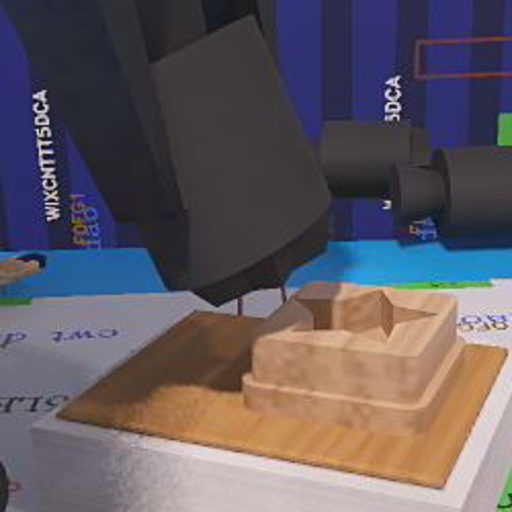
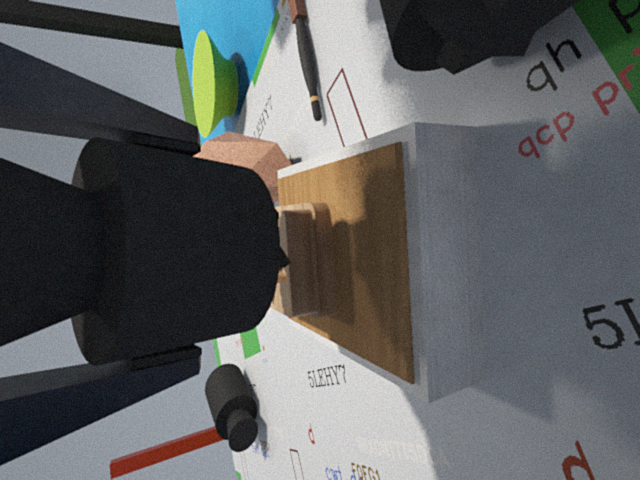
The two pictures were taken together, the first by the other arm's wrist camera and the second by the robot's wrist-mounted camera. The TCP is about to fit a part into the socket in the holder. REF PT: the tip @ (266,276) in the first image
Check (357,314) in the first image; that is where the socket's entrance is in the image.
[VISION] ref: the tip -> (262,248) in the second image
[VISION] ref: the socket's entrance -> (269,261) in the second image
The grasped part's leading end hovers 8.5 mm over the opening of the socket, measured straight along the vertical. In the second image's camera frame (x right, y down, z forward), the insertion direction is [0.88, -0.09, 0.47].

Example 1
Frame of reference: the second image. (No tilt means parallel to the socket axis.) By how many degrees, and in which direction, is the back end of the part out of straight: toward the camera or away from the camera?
22°, toward the camera
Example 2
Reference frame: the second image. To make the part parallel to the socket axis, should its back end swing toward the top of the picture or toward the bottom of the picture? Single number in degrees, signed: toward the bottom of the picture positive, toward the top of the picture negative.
4
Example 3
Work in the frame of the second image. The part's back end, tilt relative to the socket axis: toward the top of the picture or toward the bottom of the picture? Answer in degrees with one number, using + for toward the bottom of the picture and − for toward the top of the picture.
-4
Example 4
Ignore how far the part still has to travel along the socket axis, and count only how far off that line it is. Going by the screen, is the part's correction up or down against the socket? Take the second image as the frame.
The correction is down on the screen.
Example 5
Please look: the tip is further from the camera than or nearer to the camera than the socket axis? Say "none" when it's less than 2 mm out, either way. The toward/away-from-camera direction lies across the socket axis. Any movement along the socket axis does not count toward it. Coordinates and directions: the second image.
Nearer
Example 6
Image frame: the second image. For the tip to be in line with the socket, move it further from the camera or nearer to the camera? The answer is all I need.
Further
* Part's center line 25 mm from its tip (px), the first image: (214,163)
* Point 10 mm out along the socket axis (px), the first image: (357,267)
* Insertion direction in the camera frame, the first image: [0.05, 0.93, 0.36]
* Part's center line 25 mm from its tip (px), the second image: (187,249)
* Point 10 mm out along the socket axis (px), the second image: (242,264)
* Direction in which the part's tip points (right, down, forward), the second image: [0.64, 0.01, 0.77]
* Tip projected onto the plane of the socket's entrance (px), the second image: (287,245)
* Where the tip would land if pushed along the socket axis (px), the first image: (268,315)
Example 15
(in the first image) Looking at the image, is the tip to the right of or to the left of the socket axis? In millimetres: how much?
18.2 mm left
